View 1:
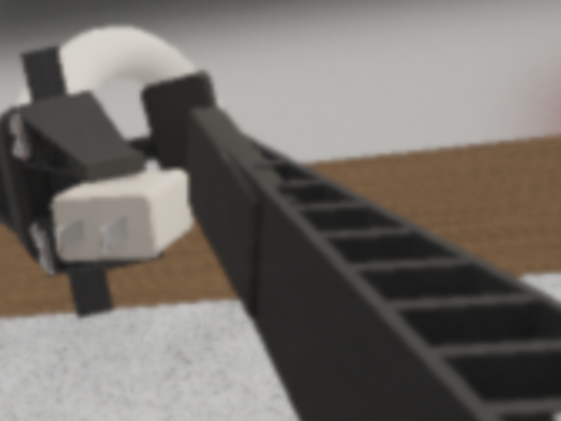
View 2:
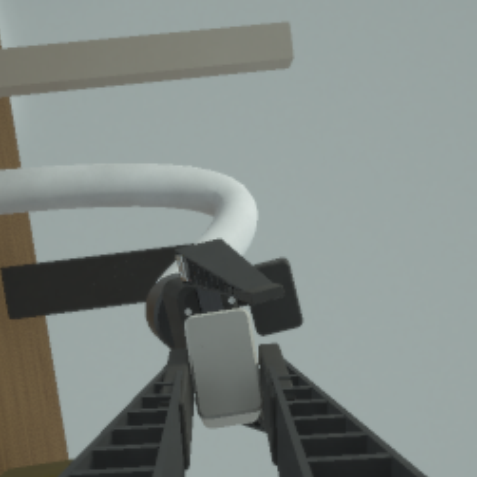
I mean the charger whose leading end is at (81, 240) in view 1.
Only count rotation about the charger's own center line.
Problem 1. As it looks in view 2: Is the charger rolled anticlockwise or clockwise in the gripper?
anticlockwise

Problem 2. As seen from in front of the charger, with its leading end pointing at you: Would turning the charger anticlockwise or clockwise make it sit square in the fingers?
anticlockwise

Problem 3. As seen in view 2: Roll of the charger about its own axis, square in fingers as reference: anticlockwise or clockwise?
anticlockwise
